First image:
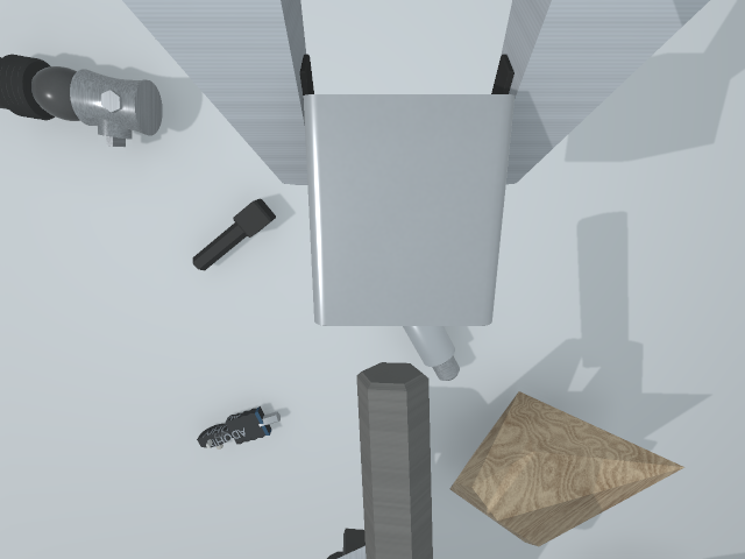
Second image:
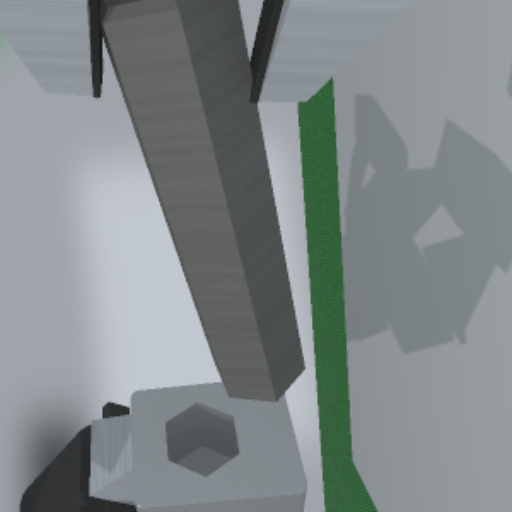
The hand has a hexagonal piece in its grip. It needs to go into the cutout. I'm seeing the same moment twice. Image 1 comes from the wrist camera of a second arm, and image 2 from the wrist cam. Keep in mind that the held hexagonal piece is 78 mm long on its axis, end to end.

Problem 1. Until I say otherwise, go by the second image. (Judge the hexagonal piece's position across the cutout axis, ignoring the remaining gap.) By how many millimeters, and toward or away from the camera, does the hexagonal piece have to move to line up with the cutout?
1.1 mm toward the camera.
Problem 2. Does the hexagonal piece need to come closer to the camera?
Yes.
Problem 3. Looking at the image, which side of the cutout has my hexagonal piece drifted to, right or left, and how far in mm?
Right, 12.9 mm
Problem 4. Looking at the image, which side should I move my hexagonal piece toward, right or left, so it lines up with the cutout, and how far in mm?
Left, 12.9 mm
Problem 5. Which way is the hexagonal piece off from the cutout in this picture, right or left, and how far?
Right, 12.9 mm
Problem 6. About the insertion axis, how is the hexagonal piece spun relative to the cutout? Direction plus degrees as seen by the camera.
CCW 11°
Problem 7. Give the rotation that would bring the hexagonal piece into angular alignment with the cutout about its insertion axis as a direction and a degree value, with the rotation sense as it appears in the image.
clockwise 11 deg
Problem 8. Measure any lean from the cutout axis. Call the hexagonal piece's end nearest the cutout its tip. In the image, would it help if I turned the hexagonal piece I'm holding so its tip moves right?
No
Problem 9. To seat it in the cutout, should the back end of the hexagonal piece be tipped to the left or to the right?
right
